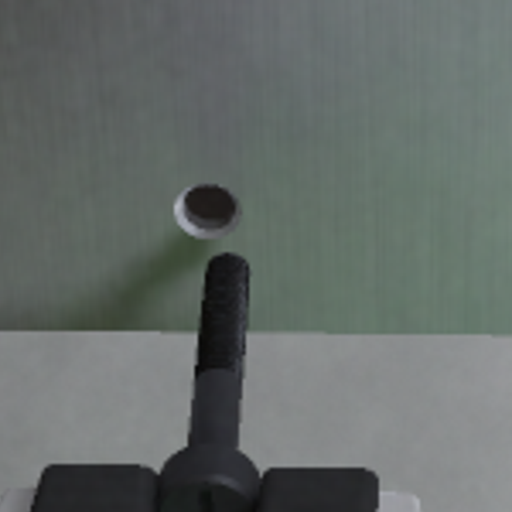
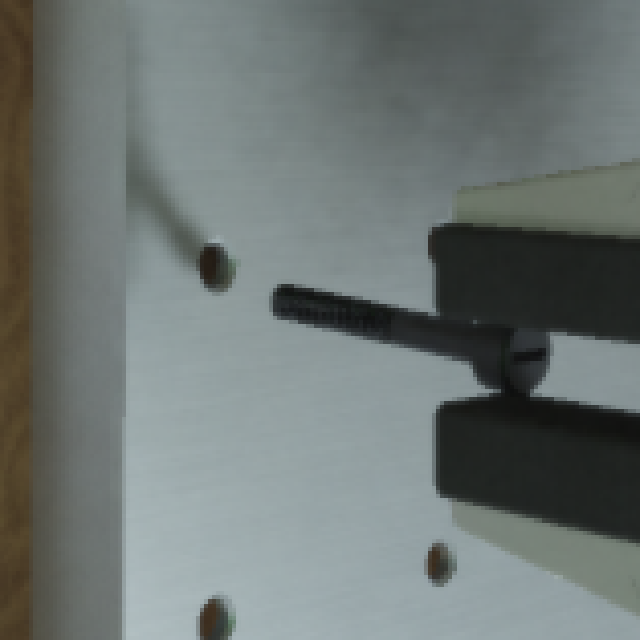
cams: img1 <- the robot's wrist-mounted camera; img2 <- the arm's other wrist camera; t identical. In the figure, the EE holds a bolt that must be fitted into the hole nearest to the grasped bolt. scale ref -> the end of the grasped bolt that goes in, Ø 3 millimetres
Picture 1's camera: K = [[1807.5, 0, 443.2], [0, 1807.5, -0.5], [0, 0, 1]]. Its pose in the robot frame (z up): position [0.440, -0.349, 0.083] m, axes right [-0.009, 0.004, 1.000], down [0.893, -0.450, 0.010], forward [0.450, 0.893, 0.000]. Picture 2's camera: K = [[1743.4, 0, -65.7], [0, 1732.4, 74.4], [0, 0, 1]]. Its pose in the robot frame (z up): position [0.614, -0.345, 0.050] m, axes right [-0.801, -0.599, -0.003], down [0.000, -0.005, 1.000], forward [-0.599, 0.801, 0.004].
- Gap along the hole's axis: 7.0 mm
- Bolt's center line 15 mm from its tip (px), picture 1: [214, 422]

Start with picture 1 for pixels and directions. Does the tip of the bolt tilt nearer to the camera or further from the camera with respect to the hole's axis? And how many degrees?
0°

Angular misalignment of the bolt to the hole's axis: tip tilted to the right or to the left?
Left

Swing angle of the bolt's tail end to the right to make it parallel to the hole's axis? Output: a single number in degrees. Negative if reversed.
-3
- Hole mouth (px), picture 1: [208, 211]
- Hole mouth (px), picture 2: [217, 265]
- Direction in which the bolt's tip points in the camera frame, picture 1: [-0.05, -0.46, 0.88]
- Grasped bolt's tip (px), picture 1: [228, 269]
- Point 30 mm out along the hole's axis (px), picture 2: [536, 305]
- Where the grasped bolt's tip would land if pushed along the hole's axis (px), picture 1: [239, 211]
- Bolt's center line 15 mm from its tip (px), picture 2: [437, 335]
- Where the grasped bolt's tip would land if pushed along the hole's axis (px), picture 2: [218, 291]
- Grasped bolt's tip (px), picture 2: [282, 300]
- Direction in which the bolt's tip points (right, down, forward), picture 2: [-0.59, -0.06, 0.81]

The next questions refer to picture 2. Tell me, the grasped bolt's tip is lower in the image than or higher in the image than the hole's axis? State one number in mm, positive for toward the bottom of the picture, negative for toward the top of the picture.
2.1

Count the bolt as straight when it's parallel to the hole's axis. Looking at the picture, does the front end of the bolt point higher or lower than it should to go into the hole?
higher
